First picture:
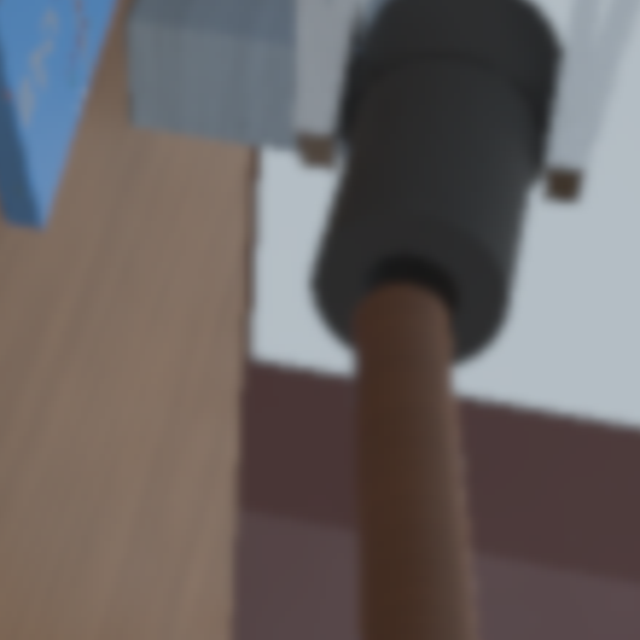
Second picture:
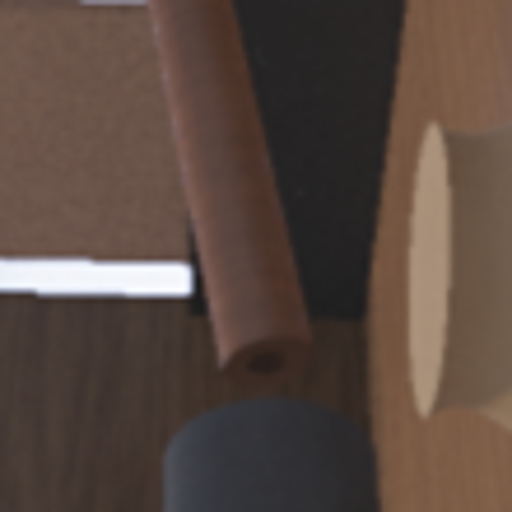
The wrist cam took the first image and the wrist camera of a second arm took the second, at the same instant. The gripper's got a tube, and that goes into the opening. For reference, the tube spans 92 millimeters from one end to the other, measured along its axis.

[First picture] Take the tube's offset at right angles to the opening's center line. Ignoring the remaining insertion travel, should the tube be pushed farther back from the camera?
Yes.

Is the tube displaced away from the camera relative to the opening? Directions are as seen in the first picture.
No

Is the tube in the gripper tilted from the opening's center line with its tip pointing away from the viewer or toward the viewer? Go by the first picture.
away

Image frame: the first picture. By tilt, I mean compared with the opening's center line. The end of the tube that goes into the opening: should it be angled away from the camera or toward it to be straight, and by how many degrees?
Toward the camera, 8°

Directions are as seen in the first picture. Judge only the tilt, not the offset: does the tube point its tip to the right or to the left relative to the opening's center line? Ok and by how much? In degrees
9° left

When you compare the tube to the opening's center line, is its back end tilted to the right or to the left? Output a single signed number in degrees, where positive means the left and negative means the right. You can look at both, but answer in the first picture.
-9
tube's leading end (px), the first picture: [399, 326]
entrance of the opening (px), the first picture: [409, 294]
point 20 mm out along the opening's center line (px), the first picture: [375, 439]
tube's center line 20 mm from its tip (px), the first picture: [407, 462]
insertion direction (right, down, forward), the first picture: [0.18, -0.67, 0.72]
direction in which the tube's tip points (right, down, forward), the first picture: [0.01, -0.59, 0.81]
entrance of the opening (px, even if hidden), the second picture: [270, 463]
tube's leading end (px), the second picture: [268, 362]
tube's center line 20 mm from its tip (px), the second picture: [230, 188]
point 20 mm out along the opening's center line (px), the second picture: [265, 292]
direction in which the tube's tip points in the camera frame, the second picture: [0.14, 0.83, -0.54]
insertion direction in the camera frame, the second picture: [-0.03, 0.76, -0.65]
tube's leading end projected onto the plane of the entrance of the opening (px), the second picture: [271, 440]
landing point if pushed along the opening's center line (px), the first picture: [413, 266]
